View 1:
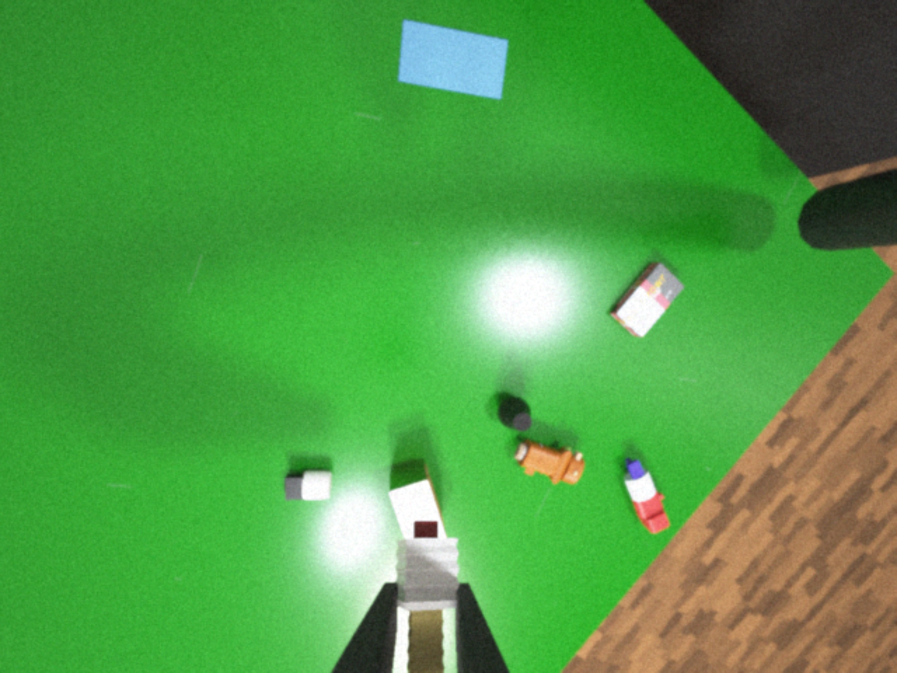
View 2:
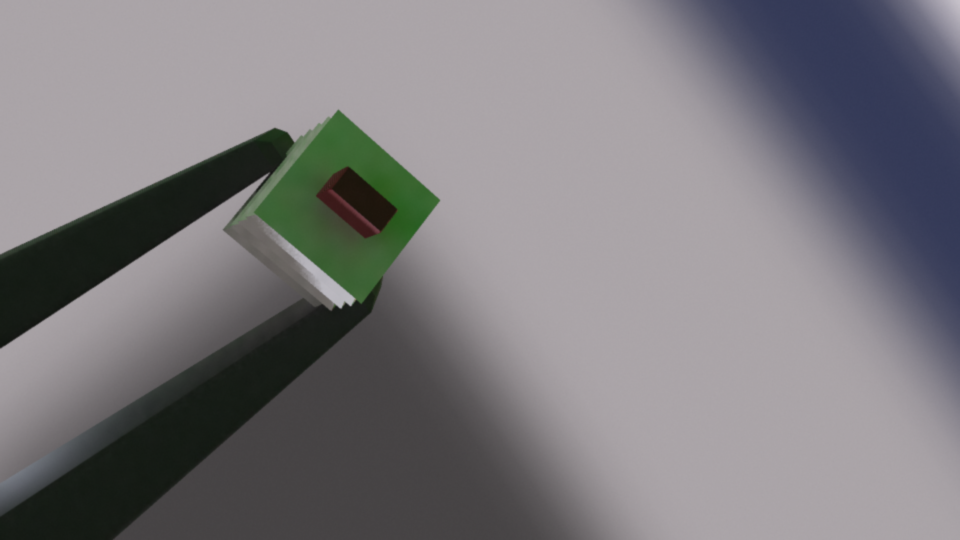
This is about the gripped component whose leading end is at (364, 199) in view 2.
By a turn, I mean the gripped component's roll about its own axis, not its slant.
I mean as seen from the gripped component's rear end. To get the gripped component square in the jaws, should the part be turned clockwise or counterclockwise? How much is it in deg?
counterclockwise, 16 degrees
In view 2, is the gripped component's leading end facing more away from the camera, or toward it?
toward
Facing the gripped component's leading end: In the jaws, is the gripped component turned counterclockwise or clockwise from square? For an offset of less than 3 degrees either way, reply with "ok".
counterclockwise
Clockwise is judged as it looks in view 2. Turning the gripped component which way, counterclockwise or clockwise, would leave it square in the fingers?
clockwise
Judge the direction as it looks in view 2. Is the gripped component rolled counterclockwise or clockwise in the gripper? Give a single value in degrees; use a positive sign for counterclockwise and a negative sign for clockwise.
16
